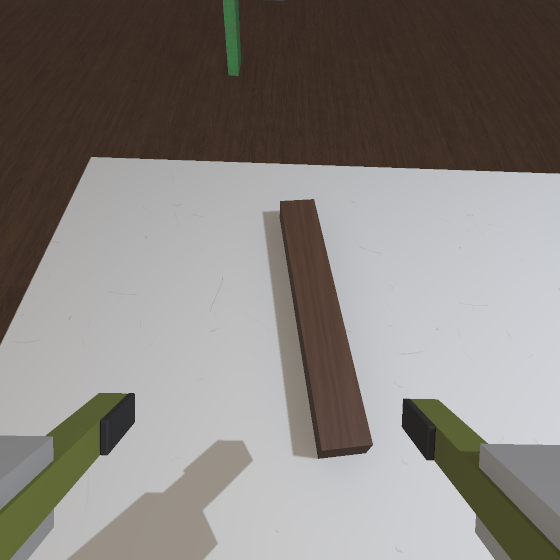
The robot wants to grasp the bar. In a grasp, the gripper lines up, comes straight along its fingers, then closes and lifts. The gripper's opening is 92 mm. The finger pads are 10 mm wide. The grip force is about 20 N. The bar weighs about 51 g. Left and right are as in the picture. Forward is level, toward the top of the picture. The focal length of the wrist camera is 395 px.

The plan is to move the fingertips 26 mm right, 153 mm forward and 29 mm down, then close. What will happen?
The fingers miss it, and close on air.

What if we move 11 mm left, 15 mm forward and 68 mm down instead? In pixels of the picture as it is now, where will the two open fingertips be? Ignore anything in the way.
(156, 421) and (338, 424)
